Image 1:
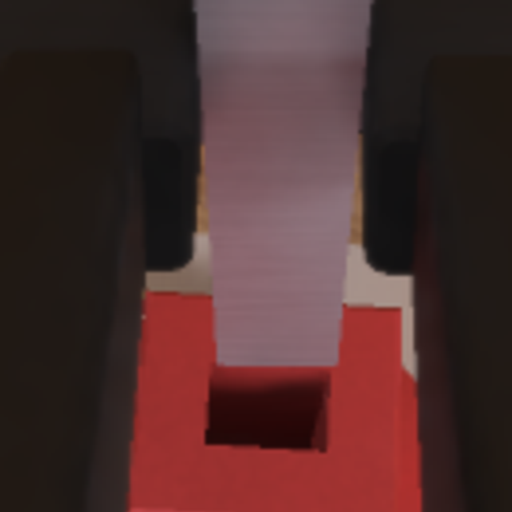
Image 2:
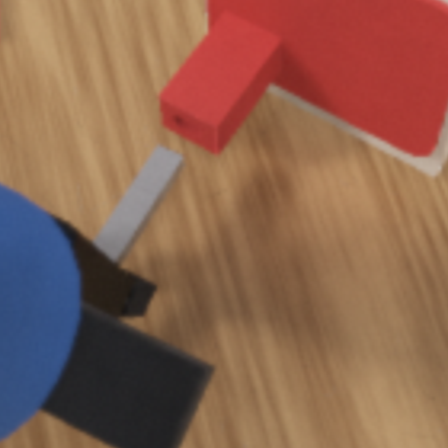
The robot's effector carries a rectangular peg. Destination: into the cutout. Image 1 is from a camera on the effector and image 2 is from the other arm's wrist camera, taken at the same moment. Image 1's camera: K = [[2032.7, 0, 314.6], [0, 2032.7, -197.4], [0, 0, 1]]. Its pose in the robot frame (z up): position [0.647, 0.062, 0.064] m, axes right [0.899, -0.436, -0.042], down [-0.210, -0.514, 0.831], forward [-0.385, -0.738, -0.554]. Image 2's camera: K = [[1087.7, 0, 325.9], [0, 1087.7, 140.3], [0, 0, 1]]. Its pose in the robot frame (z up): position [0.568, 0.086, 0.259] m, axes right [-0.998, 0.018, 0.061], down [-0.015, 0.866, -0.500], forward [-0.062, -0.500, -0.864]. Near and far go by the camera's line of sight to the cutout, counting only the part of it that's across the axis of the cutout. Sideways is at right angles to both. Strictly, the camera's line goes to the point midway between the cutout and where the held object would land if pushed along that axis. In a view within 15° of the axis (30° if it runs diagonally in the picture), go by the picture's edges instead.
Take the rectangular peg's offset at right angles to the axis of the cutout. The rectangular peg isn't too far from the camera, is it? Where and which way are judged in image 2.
Yes, it is.
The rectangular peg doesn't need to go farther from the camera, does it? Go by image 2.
No, it doesn't.
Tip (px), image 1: (277, 329)
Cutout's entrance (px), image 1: (268, 406)
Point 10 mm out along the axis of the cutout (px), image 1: (279, 356)
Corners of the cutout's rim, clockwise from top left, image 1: (210, 361), (330, 370), (327, 452), (204, 444)
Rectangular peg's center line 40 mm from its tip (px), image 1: (282, 32)
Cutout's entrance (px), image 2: (188, 127)
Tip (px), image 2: (172, 154)
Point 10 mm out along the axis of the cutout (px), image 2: (165, 157)
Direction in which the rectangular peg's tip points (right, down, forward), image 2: [0.44, -0.76, 0.47]
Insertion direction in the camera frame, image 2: [0.49, -0.74, 0.46]
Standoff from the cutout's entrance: 7.5 mm
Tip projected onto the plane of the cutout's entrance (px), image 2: (188, 132)
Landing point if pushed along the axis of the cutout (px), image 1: (269, 367)
